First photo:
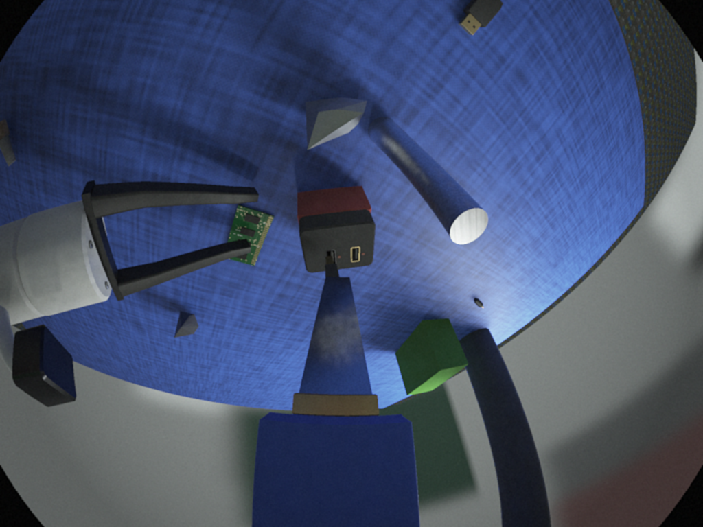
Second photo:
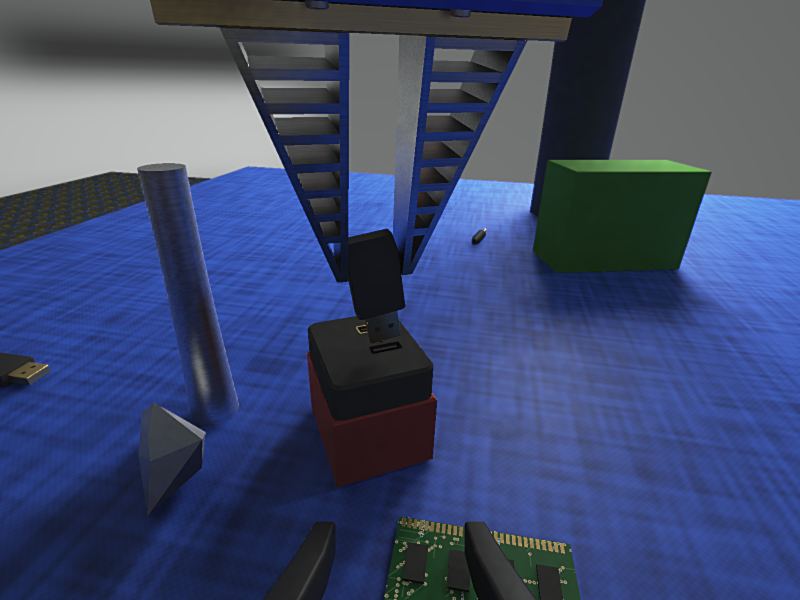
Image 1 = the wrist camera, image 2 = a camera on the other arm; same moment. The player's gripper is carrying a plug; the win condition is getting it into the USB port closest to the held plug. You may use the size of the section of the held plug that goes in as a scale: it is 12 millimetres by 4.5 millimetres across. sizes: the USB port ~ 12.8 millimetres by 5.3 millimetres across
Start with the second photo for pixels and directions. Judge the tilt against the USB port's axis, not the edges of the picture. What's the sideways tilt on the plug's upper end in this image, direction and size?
Left, 8°
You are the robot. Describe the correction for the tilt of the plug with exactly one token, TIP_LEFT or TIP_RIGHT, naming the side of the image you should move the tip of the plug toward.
TIP_LEFT
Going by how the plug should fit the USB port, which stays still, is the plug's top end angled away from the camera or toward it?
The top end is angled 3 degrees toward the camera.
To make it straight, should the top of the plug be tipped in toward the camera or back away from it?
It should be tipped 3 degrees back away from the camera.
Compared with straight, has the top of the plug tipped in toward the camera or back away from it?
It has tipped 3 degrees in toward the camera.
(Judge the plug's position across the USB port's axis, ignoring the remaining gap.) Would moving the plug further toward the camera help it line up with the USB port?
No
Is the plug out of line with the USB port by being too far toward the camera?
Yes
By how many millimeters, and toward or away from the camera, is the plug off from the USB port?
2.4 mm toward the camera.
